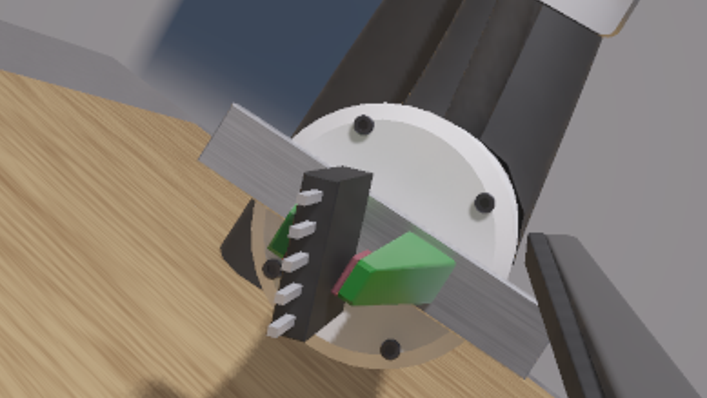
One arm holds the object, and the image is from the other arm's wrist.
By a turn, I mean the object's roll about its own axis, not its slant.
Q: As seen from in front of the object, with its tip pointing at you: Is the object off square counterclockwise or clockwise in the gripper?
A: Counterclockwise
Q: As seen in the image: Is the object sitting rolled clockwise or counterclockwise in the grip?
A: Counterclockwise
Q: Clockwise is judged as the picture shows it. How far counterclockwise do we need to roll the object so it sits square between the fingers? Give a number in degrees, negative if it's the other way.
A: -19
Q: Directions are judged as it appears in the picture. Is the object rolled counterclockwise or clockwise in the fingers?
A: Counterclockwise
